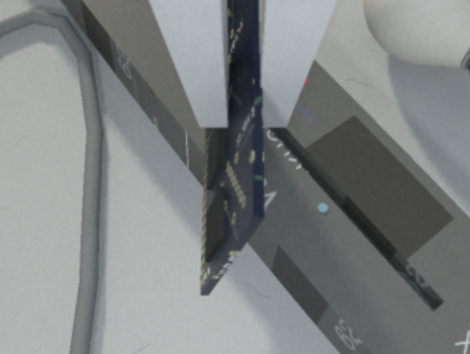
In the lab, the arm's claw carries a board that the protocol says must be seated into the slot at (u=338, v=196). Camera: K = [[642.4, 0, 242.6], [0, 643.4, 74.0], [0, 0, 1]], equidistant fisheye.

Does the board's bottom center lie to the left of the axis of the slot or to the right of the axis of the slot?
left
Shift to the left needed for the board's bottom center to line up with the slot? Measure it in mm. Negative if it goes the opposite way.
-28.1
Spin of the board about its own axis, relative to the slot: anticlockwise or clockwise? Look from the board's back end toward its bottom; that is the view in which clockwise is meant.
clockwise
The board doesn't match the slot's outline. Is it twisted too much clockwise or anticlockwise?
clockwise
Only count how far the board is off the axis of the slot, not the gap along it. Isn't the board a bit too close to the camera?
No
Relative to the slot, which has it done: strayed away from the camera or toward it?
away
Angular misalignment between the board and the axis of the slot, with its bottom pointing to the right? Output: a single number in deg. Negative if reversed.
-11
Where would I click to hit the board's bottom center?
(208, 155)
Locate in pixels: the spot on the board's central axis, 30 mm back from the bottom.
(242, 73)
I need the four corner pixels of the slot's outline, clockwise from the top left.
(242, 100), (254, 93), (444, 301), (433, 311)
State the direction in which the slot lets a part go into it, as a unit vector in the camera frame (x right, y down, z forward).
[-0.05, 0.60, 0.80]
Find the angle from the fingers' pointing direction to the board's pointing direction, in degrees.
14°
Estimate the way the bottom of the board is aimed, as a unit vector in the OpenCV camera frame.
[-0.24, 0.56, 0.79]
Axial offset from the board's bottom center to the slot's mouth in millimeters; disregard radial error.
2.3 mm
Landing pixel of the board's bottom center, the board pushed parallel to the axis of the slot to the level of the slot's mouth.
(208, 161)
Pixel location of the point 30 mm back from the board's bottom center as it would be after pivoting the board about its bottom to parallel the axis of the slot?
(208, 66)
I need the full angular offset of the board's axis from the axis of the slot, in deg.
11°
